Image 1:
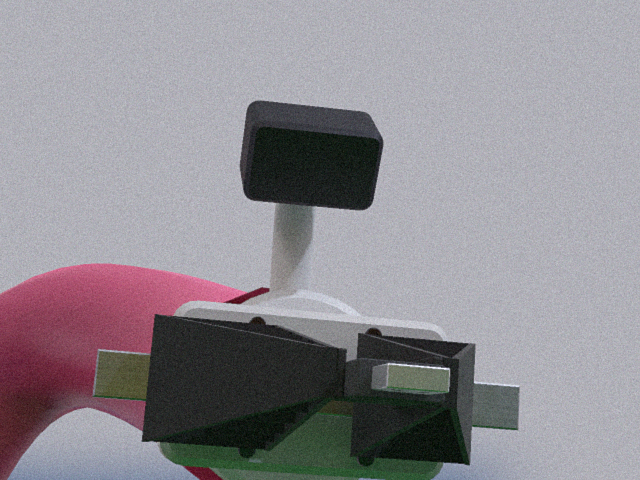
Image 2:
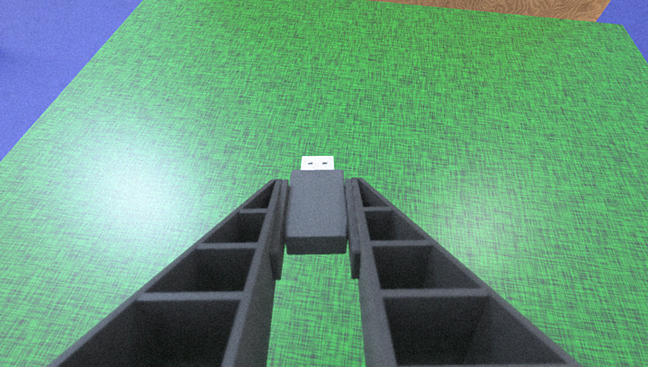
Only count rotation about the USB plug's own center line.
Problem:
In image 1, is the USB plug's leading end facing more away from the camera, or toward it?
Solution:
toward

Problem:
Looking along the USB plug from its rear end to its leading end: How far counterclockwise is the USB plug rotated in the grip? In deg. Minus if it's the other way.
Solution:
0.0

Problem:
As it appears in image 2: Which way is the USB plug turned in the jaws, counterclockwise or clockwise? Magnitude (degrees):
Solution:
0.0°
